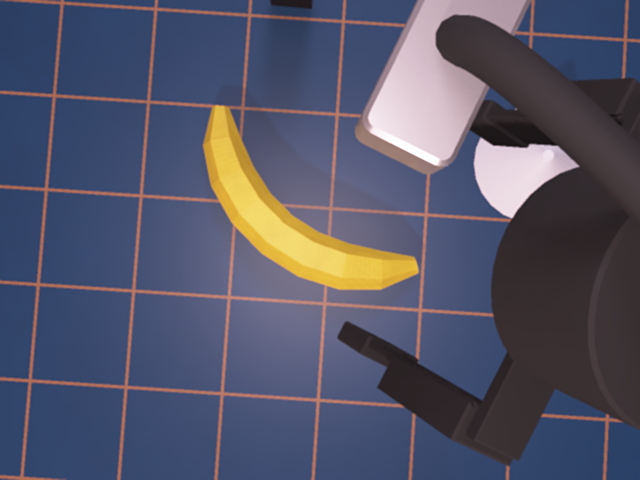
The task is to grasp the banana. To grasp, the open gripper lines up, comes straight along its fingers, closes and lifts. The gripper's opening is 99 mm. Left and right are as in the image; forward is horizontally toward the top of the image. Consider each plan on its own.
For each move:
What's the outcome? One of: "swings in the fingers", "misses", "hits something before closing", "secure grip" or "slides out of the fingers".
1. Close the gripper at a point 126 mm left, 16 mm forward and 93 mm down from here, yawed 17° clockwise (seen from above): misses
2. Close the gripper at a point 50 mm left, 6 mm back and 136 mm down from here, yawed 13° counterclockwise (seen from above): secure grip
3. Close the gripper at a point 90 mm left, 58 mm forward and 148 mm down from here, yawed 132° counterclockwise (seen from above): hits something before closing
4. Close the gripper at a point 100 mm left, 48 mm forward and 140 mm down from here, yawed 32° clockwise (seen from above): secure grip
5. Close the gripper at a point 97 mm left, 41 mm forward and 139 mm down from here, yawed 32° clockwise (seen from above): secure grip
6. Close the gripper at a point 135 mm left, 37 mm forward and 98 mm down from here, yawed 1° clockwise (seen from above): misses
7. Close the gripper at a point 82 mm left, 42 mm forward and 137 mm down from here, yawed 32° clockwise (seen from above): secure grip
